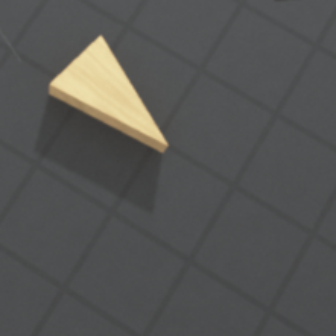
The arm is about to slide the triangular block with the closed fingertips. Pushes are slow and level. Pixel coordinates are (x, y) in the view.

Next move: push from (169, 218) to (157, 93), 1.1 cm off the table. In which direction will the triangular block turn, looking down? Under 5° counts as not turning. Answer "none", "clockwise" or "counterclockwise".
counterclockwise
